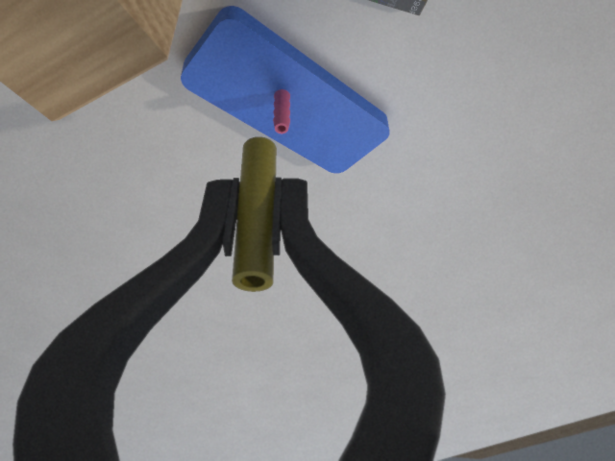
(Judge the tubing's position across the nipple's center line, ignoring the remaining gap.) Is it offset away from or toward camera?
Toward
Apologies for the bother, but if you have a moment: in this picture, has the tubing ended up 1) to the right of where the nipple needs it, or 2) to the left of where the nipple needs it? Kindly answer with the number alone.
2
